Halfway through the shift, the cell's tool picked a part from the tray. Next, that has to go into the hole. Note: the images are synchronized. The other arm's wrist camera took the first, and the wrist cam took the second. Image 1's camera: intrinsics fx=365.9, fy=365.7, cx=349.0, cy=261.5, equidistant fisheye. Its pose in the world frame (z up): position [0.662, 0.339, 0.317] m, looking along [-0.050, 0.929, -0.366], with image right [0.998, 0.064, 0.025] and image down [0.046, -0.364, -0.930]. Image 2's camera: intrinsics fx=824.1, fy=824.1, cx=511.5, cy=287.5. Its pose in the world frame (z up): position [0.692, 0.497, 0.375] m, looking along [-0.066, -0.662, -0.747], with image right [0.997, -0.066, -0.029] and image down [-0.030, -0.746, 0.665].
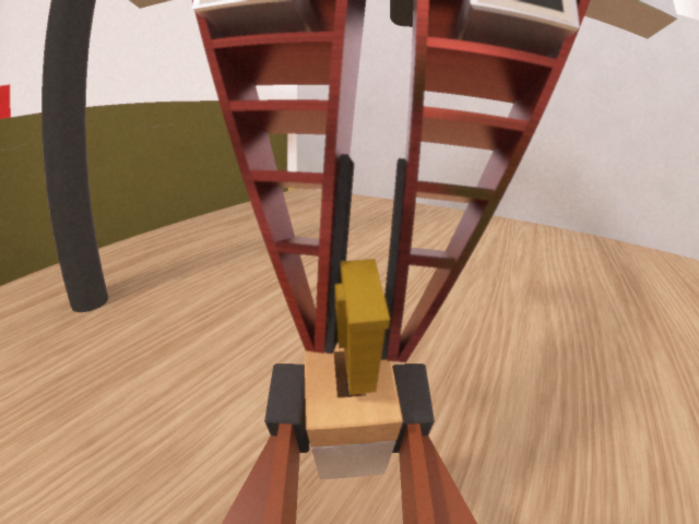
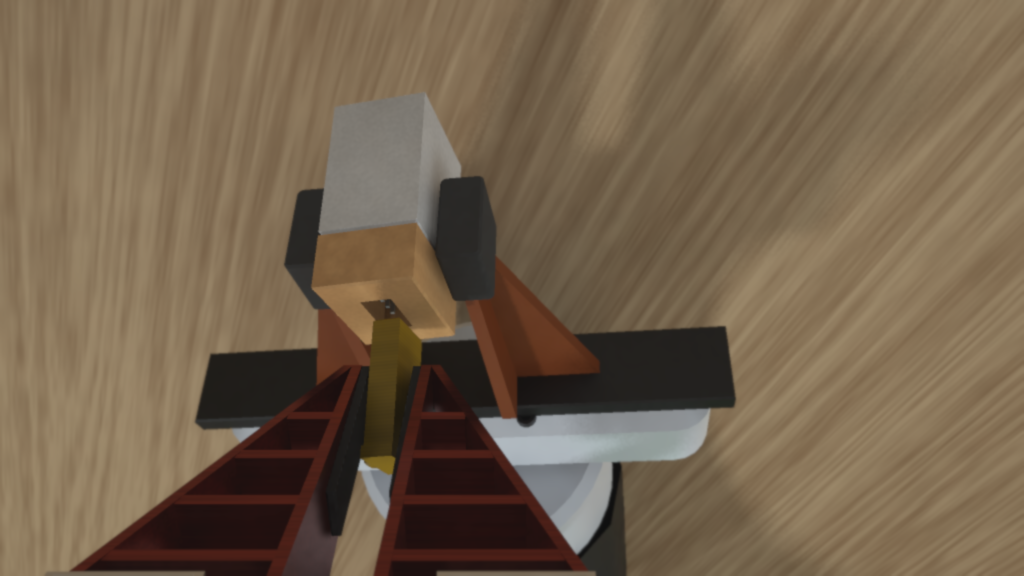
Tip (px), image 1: (359, 370)
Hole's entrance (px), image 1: (349, 373)
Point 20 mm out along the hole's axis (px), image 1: (349, 309)
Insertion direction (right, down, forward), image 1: [-0.01, 0.75, 0.67]
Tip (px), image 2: (398, 329)
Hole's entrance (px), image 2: (386, 314)
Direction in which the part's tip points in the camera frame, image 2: [0.00, -0.90, 0.43]
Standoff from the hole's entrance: 3 mm
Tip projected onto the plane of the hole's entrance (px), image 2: (399, 316)
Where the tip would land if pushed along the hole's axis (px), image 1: (358, 377)
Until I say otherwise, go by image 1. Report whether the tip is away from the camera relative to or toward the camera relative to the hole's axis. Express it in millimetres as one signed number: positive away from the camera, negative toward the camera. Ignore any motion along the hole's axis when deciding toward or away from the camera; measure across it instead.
-1
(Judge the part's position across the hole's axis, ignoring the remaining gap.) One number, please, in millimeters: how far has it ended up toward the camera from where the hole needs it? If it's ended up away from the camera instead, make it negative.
+1 mm
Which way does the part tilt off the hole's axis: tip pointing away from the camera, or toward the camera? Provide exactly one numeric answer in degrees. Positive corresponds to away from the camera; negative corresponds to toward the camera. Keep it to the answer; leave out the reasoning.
2
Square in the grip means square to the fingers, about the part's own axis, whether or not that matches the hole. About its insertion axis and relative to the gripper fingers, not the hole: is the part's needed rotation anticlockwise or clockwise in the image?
clockwise
